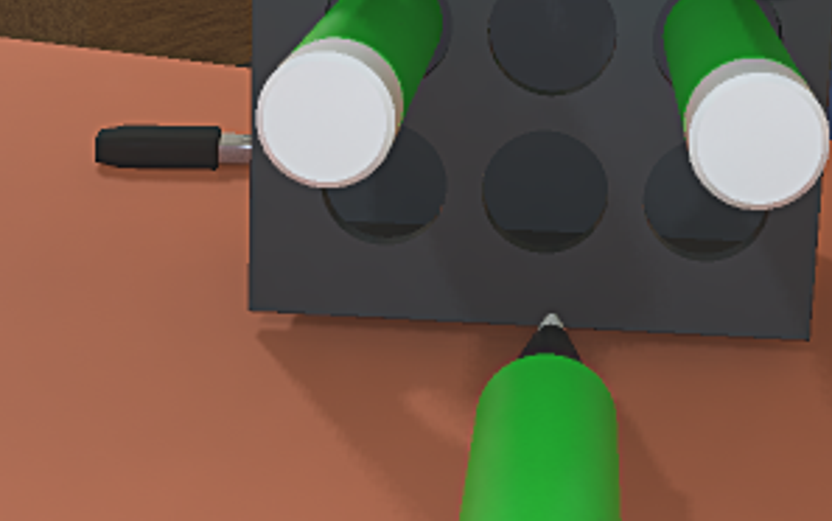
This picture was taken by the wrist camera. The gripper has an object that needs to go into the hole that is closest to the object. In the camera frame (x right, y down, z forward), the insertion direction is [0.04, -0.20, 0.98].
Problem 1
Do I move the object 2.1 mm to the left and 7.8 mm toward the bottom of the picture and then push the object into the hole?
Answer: No. That move goes the wrong way. Move the object 2.1 mm to the left and 7.8 mm toward the top of the picture. Then slide it straight in.
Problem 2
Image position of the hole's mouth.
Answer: [544, 192]
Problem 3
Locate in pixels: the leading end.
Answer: [552, 319]
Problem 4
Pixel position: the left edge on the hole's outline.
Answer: [481, 191]
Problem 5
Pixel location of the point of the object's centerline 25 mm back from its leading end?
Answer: [548, 378]
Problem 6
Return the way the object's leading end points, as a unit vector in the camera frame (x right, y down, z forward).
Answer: [0.04, -0.20, 0.98]
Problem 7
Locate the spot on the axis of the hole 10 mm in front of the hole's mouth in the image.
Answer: [543, 207]
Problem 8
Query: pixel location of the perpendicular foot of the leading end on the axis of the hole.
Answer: [538, 267]
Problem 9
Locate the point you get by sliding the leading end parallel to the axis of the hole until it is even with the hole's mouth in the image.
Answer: [556, 237]
